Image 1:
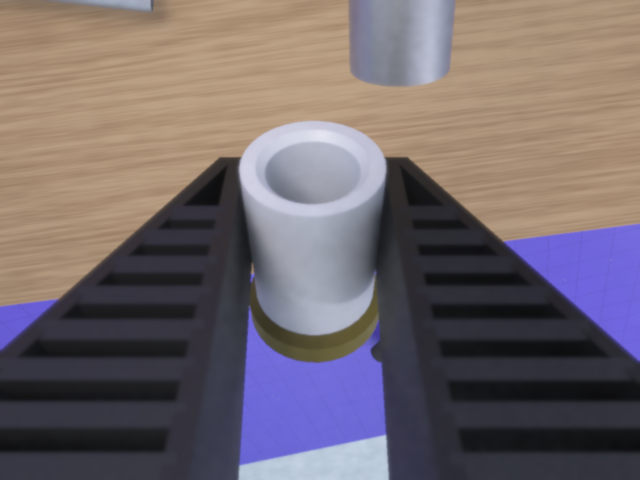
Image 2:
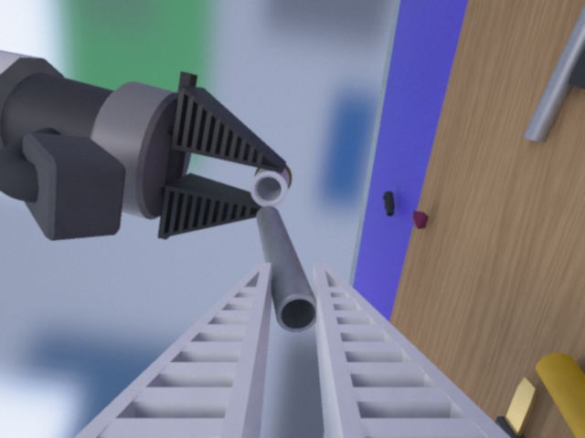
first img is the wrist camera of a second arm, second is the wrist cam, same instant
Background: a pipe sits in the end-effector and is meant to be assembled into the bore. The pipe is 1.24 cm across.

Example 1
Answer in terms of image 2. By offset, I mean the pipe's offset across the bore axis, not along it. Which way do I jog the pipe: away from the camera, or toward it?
toward

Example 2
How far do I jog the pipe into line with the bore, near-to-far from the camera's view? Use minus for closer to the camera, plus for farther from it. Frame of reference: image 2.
-10.7 mm

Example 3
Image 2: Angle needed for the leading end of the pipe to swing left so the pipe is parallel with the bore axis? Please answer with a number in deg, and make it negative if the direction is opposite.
-10

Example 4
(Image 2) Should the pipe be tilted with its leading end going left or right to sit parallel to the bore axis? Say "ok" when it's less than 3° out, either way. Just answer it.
Right

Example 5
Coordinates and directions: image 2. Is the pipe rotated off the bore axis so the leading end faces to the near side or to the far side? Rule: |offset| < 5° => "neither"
neither

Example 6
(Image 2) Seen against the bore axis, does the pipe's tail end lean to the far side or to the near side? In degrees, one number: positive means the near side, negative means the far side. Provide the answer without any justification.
4
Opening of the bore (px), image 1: (312,164)
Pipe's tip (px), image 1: (399,67)
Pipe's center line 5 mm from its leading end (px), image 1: (400,26)
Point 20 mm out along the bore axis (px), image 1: (310,27)
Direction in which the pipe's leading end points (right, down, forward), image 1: [0.06, 0.81, 0.59]
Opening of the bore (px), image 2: (269,189)
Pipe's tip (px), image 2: (268,217)
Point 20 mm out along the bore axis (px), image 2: (265,199)
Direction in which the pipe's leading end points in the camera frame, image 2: [-0.15, -0.30, 0.94]
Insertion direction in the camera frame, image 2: [0.03, -0.31, 0.95]
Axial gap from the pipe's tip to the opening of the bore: 12.9 mm
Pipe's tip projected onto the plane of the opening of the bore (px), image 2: (270,210)
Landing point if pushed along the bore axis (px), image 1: (390,148)

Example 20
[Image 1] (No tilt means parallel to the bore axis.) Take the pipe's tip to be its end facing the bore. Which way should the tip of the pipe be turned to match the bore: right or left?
Left

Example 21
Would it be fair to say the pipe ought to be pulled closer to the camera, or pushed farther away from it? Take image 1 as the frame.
pulled

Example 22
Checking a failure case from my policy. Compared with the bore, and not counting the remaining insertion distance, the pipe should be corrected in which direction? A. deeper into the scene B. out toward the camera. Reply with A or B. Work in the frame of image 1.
B
